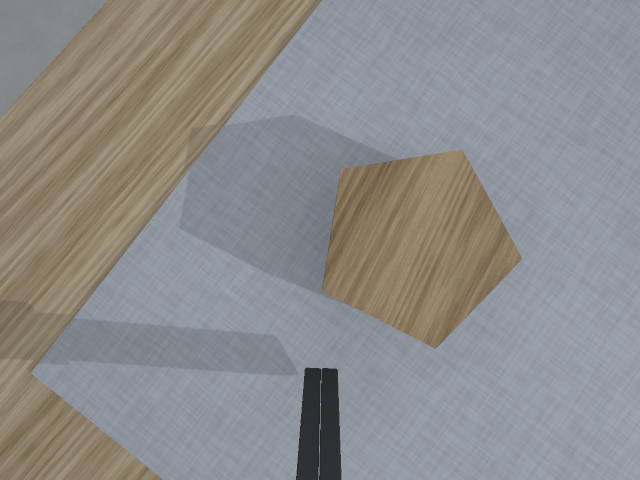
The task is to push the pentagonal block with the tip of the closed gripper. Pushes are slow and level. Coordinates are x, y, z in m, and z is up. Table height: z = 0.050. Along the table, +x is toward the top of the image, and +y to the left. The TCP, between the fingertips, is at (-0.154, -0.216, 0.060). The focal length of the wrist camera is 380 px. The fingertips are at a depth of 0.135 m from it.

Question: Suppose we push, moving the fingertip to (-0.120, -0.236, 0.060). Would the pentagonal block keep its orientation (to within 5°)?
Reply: Yes.

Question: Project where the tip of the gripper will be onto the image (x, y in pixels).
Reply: (377, 284)

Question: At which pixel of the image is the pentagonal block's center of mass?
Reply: (405, 245)

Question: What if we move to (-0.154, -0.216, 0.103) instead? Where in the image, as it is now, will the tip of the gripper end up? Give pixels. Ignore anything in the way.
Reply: (319, 434)
